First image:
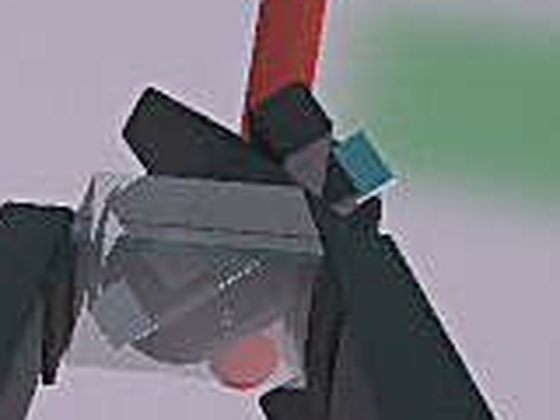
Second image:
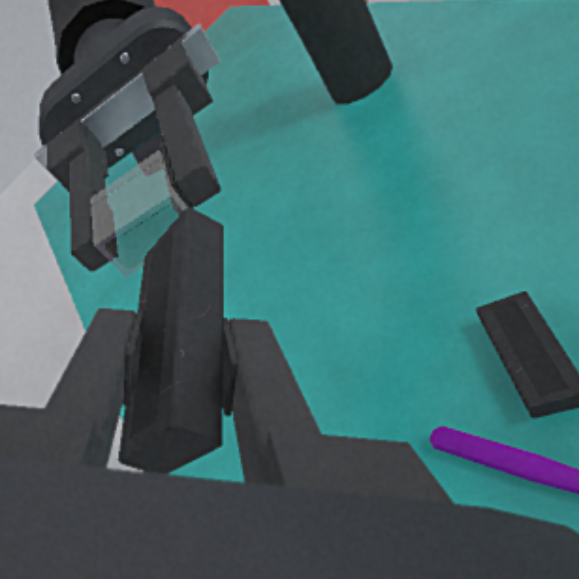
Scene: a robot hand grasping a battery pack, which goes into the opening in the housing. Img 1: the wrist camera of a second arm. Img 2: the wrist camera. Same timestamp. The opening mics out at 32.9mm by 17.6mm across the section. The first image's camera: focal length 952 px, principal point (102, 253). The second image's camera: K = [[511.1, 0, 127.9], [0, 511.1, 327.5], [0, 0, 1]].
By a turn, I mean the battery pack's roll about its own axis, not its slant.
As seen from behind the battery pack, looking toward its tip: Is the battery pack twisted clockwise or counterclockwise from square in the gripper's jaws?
Clockwise
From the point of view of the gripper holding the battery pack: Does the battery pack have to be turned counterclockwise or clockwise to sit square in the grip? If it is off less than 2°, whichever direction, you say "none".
Counterclockwise
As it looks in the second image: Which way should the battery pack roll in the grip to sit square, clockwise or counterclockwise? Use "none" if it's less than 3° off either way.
Counterclockwise
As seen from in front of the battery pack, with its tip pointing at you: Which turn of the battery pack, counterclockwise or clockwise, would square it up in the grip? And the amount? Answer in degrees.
30° clockwise
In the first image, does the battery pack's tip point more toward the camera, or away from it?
Toward
